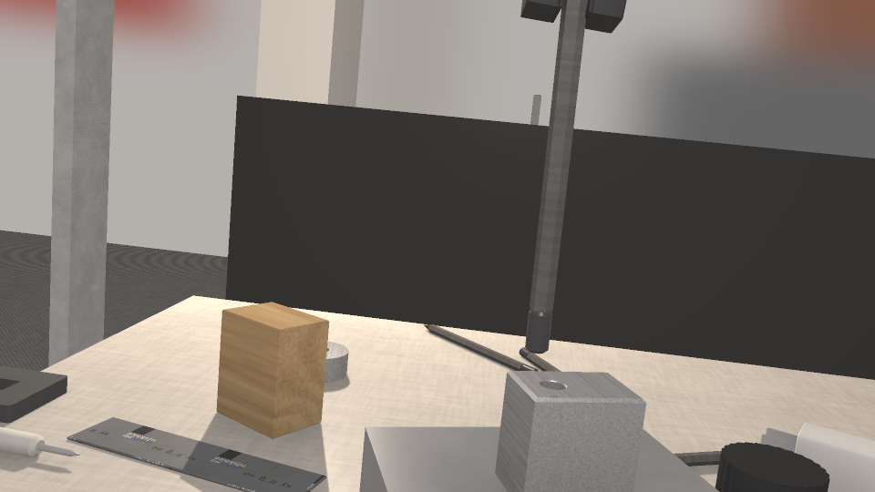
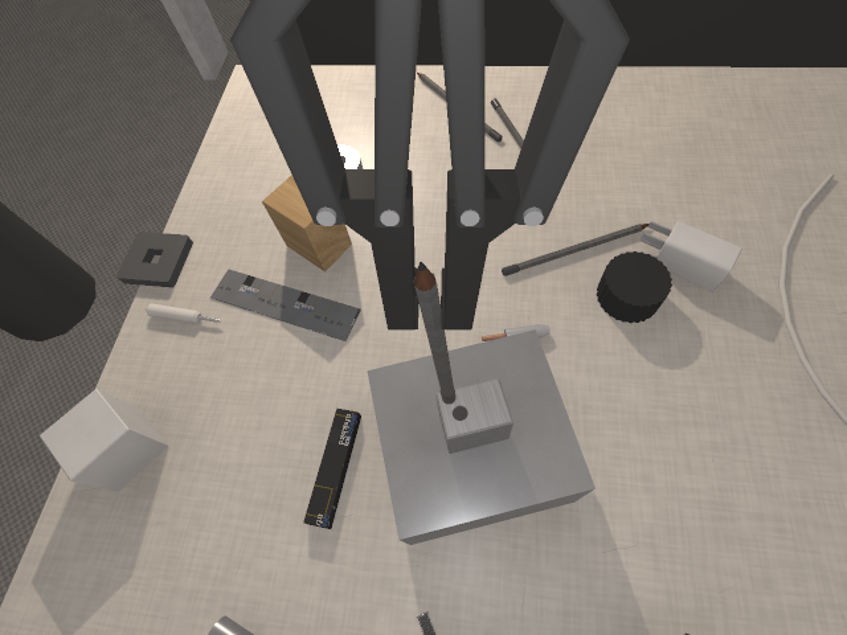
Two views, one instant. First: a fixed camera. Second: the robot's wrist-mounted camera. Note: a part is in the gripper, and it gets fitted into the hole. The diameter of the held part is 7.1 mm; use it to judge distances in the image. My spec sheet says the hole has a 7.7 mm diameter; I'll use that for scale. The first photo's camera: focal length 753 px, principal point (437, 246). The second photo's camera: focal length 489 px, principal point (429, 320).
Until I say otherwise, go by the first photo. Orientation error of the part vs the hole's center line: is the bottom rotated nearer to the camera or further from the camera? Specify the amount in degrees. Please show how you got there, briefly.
If it were straight, the part would be seen about 74° from end-on
It's seen about 71° from end-on
Its tail end leans 74 - 71 = 3° nearer to the camera, so its bottom points further from the camera
Final answer: further, 3°
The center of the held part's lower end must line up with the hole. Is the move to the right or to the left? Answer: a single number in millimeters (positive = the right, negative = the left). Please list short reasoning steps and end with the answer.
Bottom at (536, 350), hole at (553, 384)
Gap along the axis ≈ 8.4 mm
Pushed straight in, it lands at (533, 377)
Its miss has a component of 20.7 px to the left
Scale that way ≈ 3.36 px/mm
Offset = 20.7 / 3.36 = 6.2 mm
Final answer: +6.2
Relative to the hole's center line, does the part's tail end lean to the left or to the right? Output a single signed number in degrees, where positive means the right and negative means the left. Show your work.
Bottom at (536, 350)
50 mm back along its center line: (554, 187)
If it were straight, that would be at (556, 187)
The difference has a component of 2.1 px to the left
At about 3.46 px/mm, that's 2.1 / 3.46 = 0.6 mm
Its tail end leans asin(0.6 / 50) = 1° that way, so its bottom points to the right
Final answer: -1
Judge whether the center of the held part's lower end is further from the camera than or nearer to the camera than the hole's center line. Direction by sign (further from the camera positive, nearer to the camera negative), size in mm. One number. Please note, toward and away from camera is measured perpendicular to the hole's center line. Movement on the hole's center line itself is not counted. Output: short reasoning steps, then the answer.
The first photo: bottom at (536, 350), hole at (553, 384)
The second photo: bottom at (449, 397), hole at (460, 413)
Let g be the gap along the axis, d the offset away from the first photo's camera, and s the offset to the right in the first photo
s ≈ -6.2 mm
In the first photo it looks 9.3 mm out along the axis: 0.95 g + 0.31 d = 9.3
In the second photo it looks 7.8 mm out along the axis: 0.28 g + 0.94 d - 0.2 s = 7.8
Solving: g = 8.3 mm, d = 4.5 mm
Final answer: +4.5
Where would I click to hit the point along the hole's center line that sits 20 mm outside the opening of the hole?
(561, 320)
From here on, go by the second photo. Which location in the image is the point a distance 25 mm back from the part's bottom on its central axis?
(446, 383)
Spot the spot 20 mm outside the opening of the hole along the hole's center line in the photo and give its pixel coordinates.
(459, 401)
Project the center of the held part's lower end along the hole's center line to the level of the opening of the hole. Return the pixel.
(449, 403)
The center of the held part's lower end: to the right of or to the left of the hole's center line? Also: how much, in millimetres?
left, 4.9 mm
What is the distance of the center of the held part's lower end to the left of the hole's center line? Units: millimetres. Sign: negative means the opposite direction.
+4.9
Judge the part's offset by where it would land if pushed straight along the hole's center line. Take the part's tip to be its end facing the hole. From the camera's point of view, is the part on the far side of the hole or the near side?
The far side
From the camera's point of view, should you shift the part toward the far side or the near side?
The near side
